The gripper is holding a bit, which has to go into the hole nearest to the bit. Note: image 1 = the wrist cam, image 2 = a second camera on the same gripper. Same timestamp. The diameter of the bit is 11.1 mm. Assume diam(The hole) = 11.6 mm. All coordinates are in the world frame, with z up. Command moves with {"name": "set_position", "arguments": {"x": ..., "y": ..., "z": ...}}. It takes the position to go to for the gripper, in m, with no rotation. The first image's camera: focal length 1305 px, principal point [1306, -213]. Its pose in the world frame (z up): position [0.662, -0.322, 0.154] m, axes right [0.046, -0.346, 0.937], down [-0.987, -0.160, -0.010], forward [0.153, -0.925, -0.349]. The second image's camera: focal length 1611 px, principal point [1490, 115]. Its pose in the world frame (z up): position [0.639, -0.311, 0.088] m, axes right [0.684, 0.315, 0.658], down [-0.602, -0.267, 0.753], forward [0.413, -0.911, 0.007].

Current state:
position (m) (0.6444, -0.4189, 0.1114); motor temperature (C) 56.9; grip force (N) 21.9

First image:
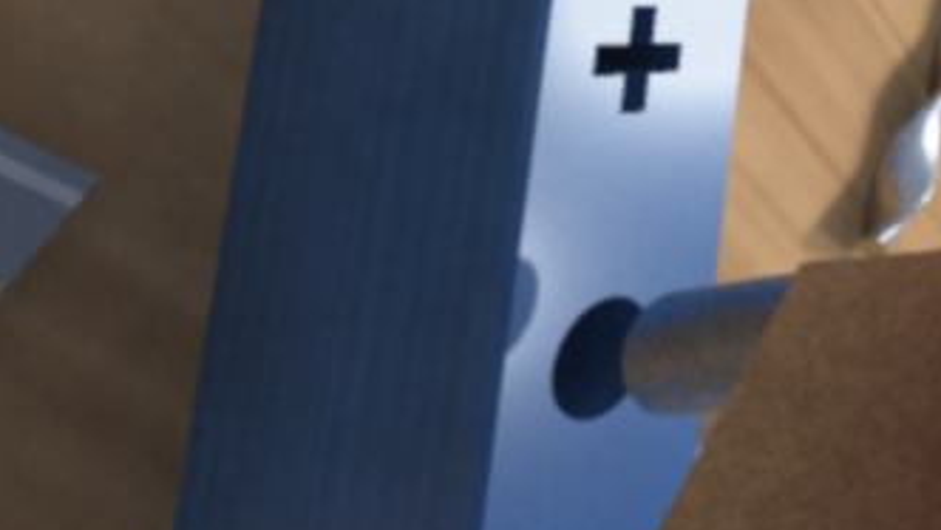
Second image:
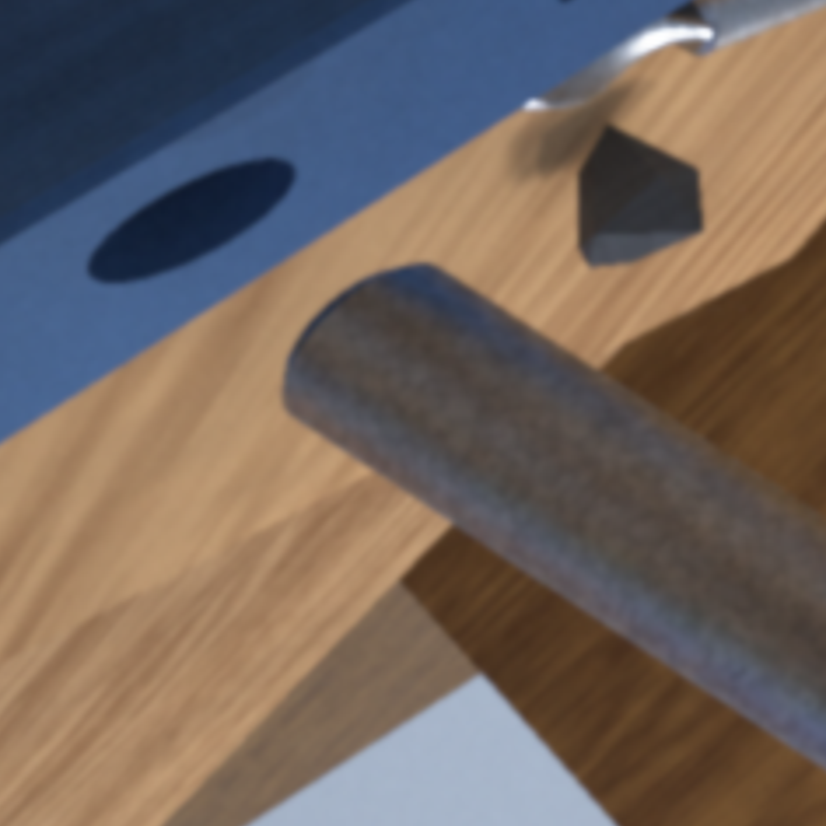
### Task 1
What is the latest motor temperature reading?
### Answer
56.9 C

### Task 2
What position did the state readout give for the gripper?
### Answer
(0.6444, -0.4189, 0.1114)

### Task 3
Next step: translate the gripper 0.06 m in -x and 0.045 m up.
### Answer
{"name": "set_position", "arguments": {"x": 0.5844, "y": -0.4189, "z": 0.1564}}
